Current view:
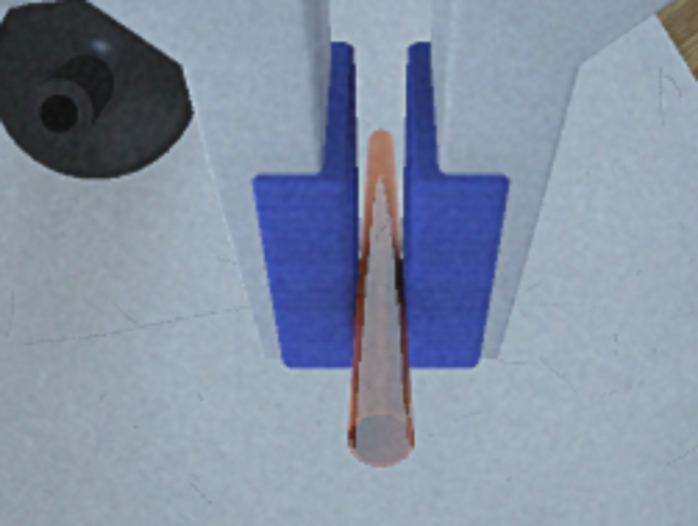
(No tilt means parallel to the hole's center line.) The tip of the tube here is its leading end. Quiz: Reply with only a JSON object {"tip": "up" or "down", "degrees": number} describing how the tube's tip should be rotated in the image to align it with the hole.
{"tip": "up", "degrees": 4}
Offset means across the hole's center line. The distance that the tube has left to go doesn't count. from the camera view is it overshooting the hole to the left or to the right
to the right
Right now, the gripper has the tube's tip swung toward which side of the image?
Right
